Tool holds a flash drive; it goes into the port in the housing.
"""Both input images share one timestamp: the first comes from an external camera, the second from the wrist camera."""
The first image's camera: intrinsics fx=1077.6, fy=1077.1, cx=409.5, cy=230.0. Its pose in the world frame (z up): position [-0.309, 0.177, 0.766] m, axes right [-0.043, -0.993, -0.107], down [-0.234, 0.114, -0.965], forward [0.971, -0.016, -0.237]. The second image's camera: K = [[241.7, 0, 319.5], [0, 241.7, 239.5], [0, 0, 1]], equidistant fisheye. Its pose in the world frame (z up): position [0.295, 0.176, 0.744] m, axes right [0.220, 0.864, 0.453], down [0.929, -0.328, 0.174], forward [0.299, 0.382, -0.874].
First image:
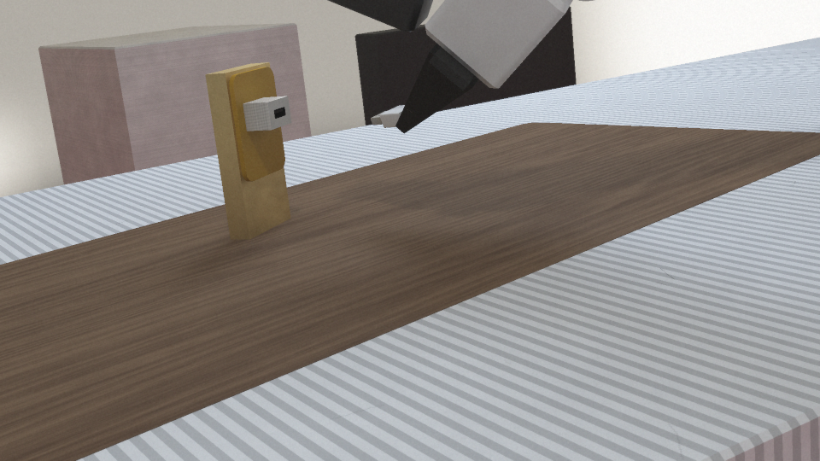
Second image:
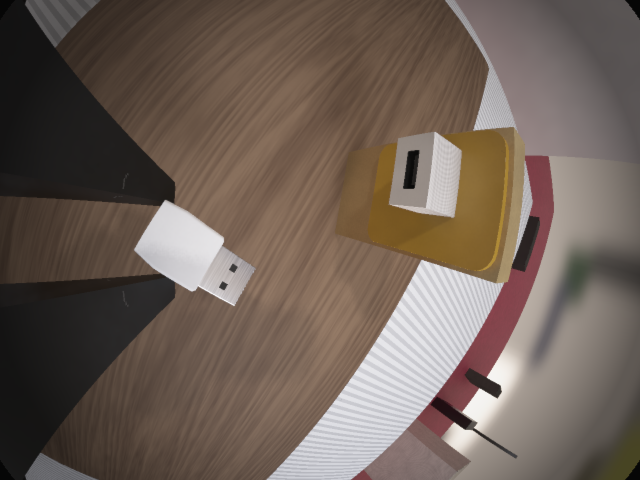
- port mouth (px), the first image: (279,112)
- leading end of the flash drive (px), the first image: (379,118)
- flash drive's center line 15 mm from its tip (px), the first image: (394,116)
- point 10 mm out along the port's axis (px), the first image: (295,111)
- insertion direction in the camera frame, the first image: [-0.92, 0.00, 0.40]
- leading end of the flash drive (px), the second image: (242,285)
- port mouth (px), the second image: (411,169)
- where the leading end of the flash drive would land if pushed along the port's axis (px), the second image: (364,287)
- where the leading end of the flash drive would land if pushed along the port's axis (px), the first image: (316,121)

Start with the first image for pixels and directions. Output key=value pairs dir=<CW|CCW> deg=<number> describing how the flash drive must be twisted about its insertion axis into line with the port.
dir=CW deg=10

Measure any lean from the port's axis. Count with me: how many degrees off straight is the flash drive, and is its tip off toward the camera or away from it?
30 degrees, away from the camera.

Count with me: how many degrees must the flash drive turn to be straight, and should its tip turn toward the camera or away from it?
30 degrees, toward the camera.

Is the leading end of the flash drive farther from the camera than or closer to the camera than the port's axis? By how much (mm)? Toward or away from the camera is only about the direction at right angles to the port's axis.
farther, 42 mm

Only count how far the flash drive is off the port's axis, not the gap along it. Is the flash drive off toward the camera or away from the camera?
away from the camera

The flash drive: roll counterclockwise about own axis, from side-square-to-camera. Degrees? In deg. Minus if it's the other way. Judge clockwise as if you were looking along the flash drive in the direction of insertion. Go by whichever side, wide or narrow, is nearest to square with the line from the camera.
+16
